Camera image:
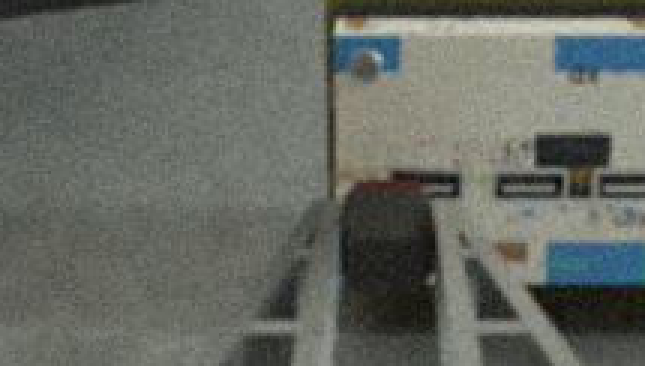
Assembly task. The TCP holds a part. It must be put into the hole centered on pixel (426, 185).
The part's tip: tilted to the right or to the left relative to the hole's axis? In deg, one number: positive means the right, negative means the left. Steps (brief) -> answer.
Tip at (386, 190)
30 mm back along its center line: (386, 261)
If it were straight, that would be at (386, 262)
The difference has a component of 0.5 px to the right
At about 6.58 px/mm, that's 0.5 / 6.58 = 0.1 mm
Its rear end leans asin(0.1 / 30) = 0° that way
=> 0
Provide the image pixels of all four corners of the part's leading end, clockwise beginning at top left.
(353, 179), (420, 179), (420, 202), (353, 202)
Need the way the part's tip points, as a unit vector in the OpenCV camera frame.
[0.00, -0.26, 0.96]
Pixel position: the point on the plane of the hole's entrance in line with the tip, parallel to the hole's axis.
(387, 182)
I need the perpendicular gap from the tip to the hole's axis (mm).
7.4 mm
